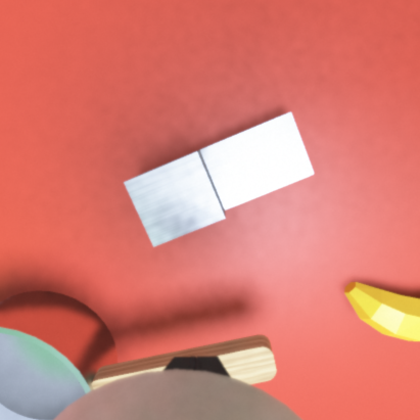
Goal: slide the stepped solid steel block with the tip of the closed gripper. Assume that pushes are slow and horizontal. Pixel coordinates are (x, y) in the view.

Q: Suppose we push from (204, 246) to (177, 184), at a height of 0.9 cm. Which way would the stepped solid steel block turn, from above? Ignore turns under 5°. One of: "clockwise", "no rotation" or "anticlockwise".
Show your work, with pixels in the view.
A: In the view, it goes mostly up.
The center of mass is at (206, 182).
The push's line passes left of the center of mass.
Pushing up, left of the center of mass, turns it clockwise.
Answer: clockwise
